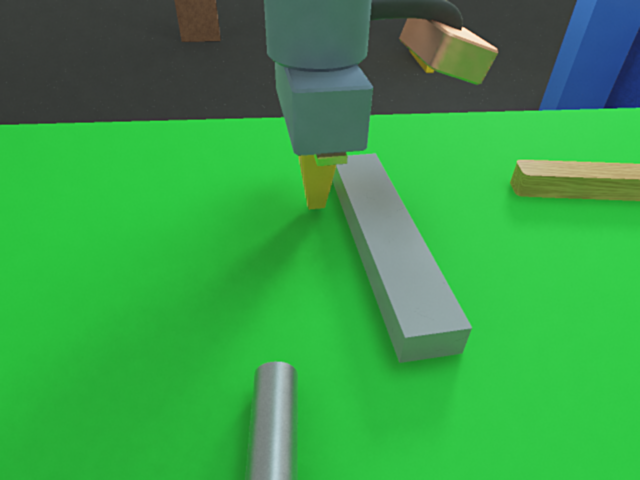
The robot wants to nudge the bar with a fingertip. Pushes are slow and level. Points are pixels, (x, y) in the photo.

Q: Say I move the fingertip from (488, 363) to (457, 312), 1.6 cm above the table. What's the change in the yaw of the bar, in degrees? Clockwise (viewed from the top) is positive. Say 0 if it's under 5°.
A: 0
